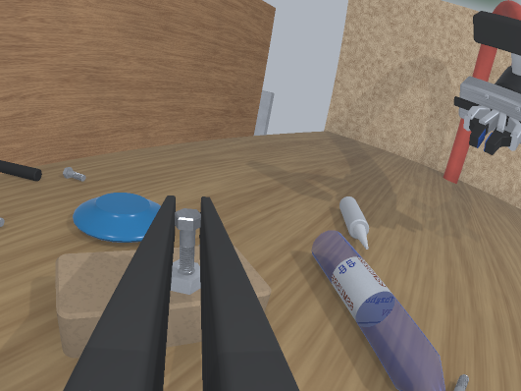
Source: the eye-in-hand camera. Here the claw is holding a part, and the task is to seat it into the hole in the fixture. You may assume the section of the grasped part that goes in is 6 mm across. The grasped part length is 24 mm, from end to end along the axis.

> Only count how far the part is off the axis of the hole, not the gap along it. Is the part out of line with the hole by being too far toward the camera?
Yes
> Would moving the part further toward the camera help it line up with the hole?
No
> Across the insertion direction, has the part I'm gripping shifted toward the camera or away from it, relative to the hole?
It has shifted toward the camera.
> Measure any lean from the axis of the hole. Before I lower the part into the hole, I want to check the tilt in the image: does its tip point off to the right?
Yes
